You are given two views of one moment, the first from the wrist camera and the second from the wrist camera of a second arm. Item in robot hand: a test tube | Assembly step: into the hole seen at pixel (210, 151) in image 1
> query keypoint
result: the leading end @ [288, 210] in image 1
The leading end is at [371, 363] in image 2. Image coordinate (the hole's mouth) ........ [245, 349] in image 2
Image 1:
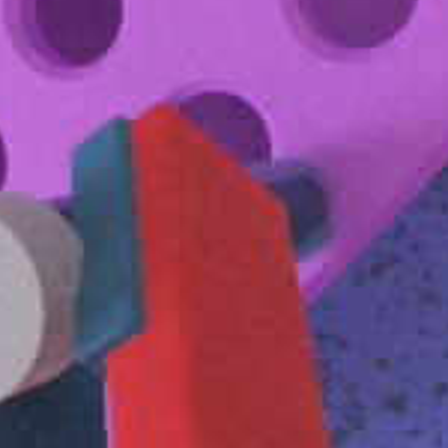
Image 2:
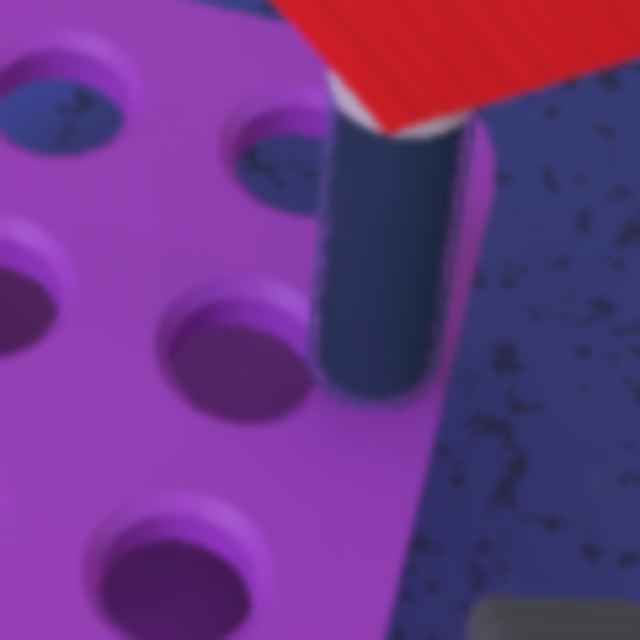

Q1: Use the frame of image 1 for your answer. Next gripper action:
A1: Tilt the test tube's rear end 4 degrees toward the bottom of the picture, pivoting on its leading end. Move the test tube 12.5 mm toward the top of the picture and 7.6 mm further from the camera. Then push it straight in.
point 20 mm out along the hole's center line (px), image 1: [160, 170]
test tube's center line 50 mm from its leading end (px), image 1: [153, 248]
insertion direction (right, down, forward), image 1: [0.44, -0.26, 0.86]
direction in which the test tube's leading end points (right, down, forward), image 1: [0.45, -0.19, 0.87]
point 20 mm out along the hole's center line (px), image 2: [260, 246]
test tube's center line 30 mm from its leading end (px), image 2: [392, 191]
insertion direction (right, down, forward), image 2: [0.01, 0.44, 0.90]
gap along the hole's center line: 0.7 mm
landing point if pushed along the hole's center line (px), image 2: [370, 366]
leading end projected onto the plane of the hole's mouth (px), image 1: [289, 210]
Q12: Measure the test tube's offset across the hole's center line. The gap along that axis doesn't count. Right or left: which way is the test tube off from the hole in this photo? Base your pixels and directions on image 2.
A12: It's off to the right.
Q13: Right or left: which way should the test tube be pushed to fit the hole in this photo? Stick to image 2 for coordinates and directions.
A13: It should be pushed to the left.
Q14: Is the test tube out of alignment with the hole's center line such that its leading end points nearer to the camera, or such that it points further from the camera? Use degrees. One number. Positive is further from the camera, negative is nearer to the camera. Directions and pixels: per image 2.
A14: -3
